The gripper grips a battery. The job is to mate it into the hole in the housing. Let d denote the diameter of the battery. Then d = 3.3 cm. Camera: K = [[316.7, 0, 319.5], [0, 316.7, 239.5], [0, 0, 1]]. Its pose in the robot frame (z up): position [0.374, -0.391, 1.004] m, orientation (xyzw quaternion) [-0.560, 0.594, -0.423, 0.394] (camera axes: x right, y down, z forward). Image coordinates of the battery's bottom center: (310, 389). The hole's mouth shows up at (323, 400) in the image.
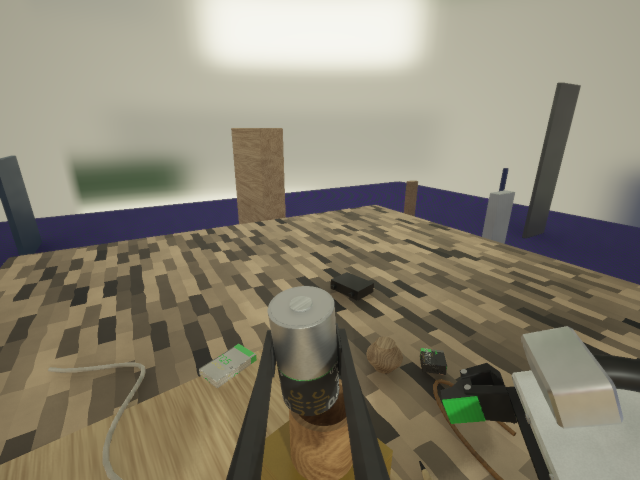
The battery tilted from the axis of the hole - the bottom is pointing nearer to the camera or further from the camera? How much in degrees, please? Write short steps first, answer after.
If it were straight, the battery would be seen about 45° from end-on
It's seen about 39° from end-on
Its back end leans 45 - 39 = 6° nearer to the camera, so its bottom points further from the camera
Final answer: 6° further

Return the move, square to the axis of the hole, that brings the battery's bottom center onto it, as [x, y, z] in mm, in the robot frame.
[4.8, -7.6, 0.0]

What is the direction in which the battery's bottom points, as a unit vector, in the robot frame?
[0.12, -0.08, -0.99]

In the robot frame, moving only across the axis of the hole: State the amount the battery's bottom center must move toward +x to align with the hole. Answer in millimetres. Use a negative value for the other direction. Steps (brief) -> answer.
Move to the right ≈ 7.3 mm, along [-0.06, -1.00, 0.00]
Move further from the camera ≈ 5.3 mm, along [1.00, -0.06, 0.00]
x: 7.3 × -0.06 + 5.3 × 1.0 = 4.9 mm
Final answer: 4.9

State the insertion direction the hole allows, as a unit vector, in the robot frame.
[0.00, 0.00, -1.00]

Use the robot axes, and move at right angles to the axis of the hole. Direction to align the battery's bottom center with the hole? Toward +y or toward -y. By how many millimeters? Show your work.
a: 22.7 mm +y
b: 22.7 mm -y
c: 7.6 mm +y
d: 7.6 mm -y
Move to the right ≈ 7.3 mm, along [-0.06, -1.00, 0.00]
Move further from the camera ≈ 5.3 mm, along [1.00, -0.06, 0.00]
y: 7.3 × -1.0 + 5.3 × -0.06 = -7.6 mm
Final answer: d

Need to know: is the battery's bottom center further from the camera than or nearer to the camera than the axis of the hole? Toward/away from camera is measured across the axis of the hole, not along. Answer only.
Nearer

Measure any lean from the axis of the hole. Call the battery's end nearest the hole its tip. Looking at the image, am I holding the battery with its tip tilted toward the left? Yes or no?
No

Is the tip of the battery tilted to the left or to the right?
The tip is tilted to the right.
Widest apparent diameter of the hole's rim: 57 px
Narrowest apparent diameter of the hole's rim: 46 px
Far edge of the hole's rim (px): (322, 379)
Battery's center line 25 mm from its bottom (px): (307, 358)
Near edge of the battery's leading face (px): (310, 416)
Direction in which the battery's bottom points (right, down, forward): [0.07, 0.89, 0.45]
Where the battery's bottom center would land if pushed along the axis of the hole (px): (310, 408)
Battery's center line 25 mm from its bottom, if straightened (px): (310, 353)
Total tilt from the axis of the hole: 8°
